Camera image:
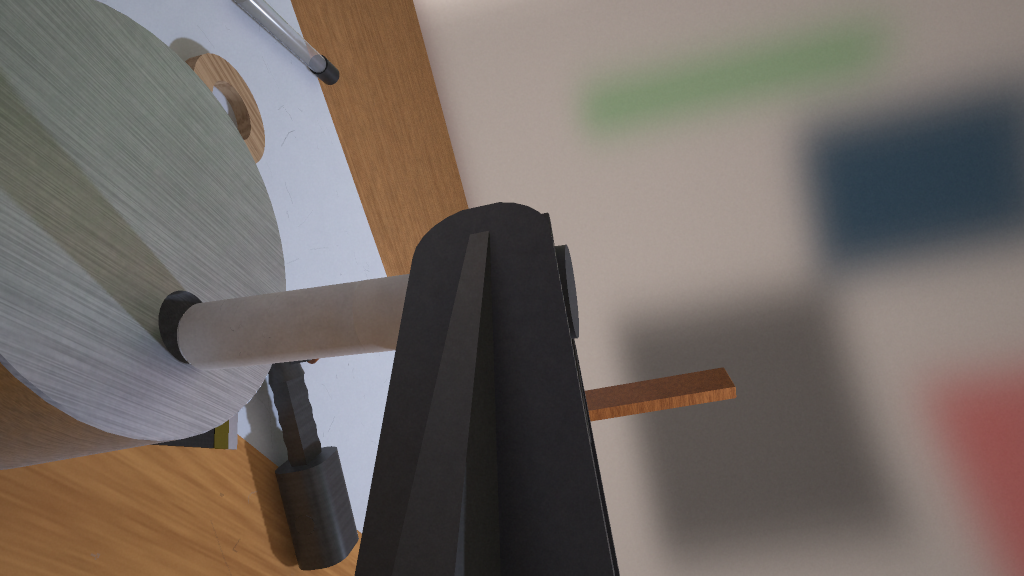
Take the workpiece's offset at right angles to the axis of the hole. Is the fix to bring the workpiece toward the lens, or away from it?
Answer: Toward the lens, 1 mm.

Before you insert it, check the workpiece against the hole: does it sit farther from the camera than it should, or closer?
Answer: Farther

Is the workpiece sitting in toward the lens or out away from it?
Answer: out

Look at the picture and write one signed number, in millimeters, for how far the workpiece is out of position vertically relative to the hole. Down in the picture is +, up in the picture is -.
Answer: +2 mm

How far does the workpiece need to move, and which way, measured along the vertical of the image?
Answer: 2 mm toward the top

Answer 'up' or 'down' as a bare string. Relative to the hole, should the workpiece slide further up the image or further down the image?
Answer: up

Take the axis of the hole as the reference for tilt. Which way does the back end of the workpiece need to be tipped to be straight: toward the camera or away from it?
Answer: The back end needs to be tipped away from the camera.

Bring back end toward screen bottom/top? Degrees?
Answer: Toward screen top, 4°

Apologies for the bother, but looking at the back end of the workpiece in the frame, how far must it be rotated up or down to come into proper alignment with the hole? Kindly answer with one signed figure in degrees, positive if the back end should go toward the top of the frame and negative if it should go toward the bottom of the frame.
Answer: +4°

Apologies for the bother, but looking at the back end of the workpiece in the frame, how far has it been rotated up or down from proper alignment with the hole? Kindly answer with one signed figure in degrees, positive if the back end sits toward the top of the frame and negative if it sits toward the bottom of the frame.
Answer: -4°
